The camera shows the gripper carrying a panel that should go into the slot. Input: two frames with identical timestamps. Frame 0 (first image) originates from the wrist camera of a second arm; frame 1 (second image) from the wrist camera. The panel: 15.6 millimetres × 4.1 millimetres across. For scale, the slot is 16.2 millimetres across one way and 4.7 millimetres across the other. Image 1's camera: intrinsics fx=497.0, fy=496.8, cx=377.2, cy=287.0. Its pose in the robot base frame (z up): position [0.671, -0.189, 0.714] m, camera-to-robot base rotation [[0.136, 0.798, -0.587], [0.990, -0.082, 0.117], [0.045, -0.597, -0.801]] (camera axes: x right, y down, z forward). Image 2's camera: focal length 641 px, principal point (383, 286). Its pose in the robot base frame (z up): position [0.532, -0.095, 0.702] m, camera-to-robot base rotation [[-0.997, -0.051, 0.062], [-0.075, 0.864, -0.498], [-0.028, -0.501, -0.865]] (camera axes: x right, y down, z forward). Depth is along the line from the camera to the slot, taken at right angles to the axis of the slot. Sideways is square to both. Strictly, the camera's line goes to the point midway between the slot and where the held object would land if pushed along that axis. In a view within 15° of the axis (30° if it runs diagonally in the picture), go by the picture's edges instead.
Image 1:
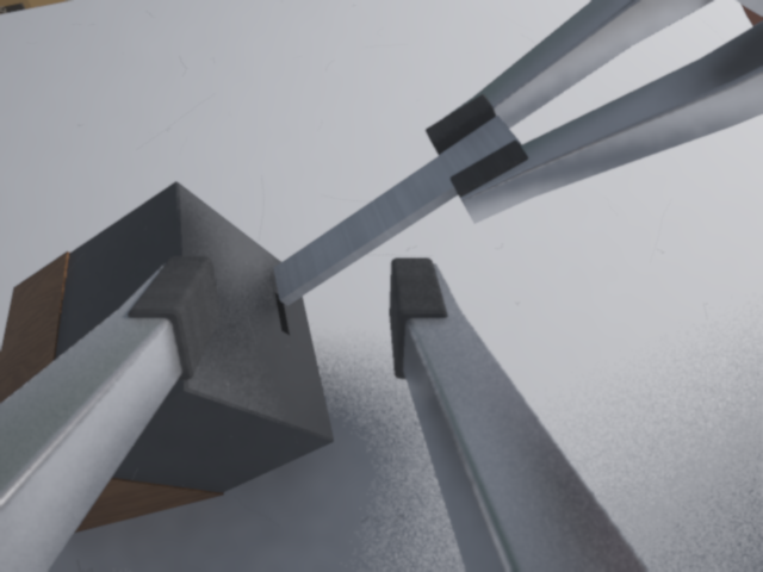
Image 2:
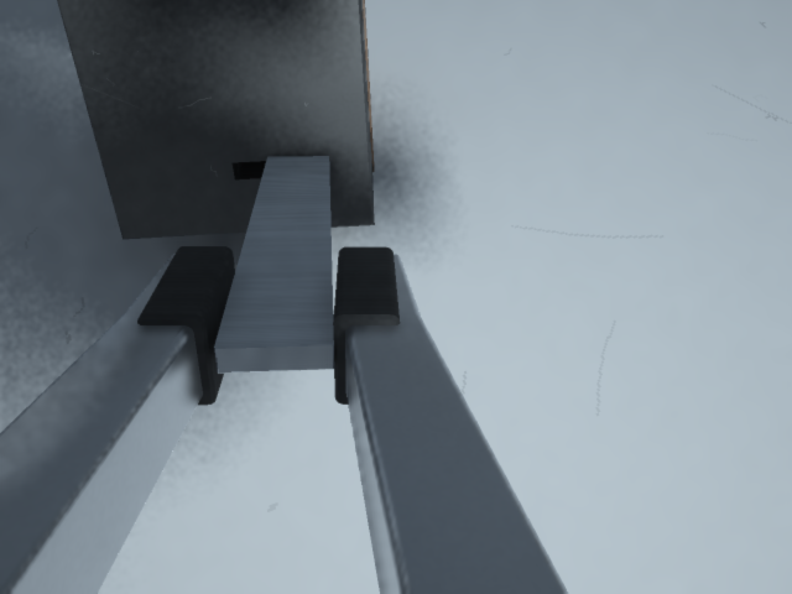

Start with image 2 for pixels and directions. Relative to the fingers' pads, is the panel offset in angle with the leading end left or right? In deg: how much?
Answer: Left, 3 degrees
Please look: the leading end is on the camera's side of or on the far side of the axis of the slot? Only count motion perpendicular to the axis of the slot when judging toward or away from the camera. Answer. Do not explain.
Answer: Camera's side
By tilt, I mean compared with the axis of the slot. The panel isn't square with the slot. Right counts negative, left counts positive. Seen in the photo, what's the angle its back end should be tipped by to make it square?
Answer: 2°
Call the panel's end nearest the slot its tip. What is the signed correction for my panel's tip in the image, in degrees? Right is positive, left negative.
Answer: 2°
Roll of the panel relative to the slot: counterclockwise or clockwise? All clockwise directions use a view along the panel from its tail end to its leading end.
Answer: Clockwise
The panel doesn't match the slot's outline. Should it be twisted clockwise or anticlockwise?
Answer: anticlockwise
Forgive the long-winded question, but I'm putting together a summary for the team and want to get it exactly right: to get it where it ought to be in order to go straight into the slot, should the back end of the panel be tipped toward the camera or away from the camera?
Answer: Away
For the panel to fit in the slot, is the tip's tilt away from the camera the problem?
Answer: Yes
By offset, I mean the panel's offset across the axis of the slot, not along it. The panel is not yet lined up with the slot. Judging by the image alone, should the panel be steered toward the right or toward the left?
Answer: Toward the left
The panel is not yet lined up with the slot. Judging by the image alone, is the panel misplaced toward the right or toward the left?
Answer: Toward the right
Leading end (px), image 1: (280, 286)
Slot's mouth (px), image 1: (282, 313)
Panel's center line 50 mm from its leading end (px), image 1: (401, 205)
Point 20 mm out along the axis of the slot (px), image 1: (331, 286)
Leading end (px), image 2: (299, 164)
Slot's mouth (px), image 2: (264, 169)
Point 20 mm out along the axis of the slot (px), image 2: (252, 198)
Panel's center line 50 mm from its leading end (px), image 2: (289, 240)
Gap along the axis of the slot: 2.2 mm
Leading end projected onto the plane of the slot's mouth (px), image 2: (299, 161)
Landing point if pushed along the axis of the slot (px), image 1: (275, 289)
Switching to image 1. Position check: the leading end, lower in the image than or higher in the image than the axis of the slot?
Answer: Higher
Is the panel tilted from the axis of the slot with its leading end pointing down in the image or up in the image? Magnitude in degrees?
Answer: Down, 4 degrees
